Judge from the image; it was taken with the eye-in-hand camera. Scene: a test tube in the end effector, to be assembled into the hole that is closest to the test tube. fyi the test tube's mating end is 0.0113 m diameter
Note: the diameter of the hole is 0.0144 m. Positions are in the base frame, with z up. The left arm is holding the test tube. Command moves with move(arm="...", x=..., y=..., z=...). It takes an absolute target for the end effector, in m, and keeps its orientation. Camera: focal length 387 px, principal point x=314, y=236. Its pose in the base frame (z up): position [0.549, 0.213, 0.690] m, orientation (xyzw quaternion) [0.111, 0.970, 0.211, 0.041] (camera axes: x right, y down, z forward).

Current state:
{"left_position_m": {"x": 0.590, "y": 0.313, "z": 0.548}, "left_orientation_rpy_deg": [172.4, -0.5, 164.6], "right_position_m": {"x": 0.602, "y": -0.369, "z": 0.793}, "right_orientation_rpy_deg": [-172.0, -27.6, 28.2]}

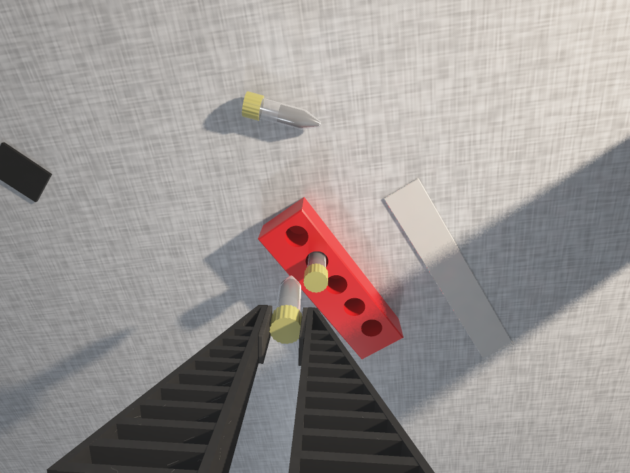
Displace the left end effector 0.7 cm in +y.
move(arm="left", x=0.590, y=0.320, z=0.548)

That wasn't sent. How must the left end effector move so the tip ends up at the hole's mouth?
move(arm="left", x=0.588, y=0.306, z=0.512)
